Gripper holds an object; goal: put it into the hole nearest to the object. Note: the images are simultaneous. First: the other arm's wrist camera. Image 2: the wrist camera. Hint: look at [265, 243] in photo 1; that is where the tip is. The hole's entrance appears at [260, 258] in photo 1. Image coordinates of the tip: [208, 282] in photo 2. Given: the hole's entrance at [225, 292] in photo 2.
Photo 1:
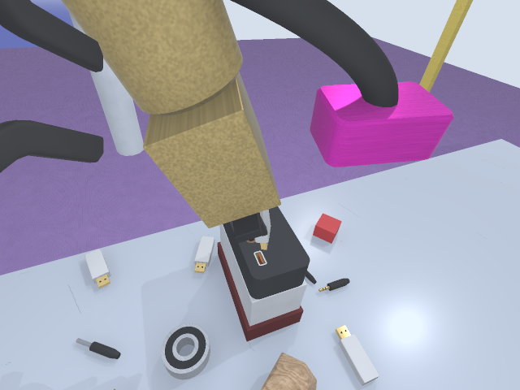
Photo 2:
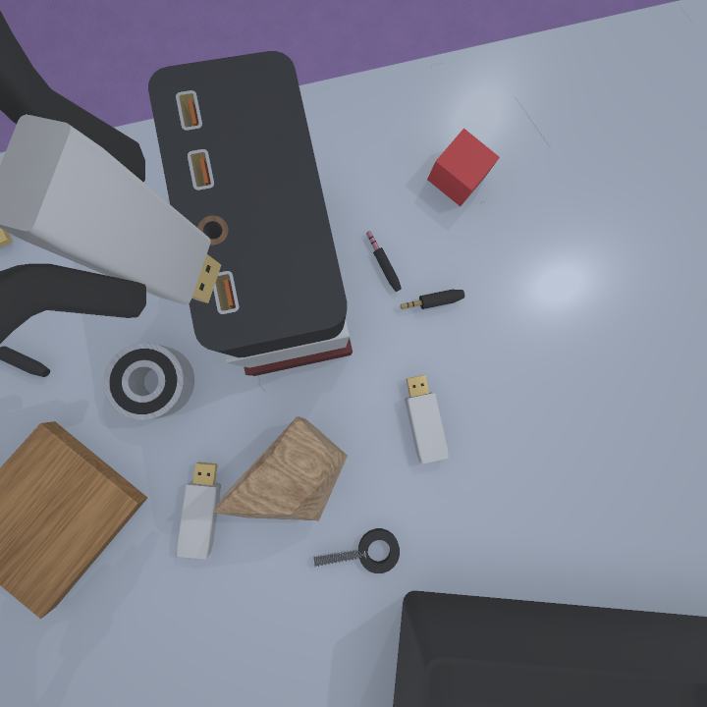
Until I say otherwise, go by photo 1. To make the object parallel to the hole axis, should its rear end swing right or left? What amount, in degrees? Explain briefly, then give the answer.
Tip at [265, 243]
30 mm back along its center line: [260, 217]
If it were straight, that would be at [268, 217]
The difference has a component of 7.4 px left
At about 1.36 px/mm, that's 7.4 / 1.36 = 5.4 mm
Its rear end leans asin(5.4 / 30) = 10° that way, so its tip points right
So: right, 10 degrees
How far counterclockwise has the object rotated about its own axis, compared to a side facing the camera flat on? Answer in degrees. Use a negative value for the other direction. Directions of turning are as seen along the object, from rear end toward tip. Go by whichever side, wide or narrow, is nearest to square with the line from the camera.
-14
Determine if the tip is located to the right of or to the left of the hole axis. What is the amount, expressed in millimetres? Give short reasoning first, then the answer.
Tip at [265, 243], hole at [260, 258]
Gap along the axis ≈ 22.8 mm
Pushed straight in, it lands at [262, 260]
Its miss has a component of 3.0 px right
Scale that way ≈ 1.16 px/mm
Offset = 3.0 / 1.16 = 2.6 mm
So: right, 2.6 mm
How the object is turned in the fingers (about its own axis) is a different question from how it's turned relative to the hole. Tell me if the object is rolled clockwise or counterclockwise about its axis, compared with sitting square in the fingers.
clockwise
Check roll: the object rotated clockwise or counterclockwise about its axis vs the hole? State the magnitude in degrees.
clockwise, 29 degrees
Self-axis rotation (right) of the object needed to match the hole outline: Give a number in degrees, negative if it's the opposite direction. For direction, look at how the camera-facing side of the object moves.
29
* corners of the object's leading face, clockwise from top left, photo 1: [263, 237], [268, 238], [266, 249], [261, 249]
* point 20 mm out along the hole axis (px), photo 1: [261, 243]
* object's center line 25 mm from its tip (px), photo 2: [150, 247]
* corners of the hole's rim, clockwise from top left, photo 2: [214, 276], [229, 273], [236, 308], [221, 311]
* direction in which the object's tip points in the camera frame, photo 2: [0.12, 0.12, 0.98]
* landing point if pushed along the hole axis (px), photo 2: [230, 300]
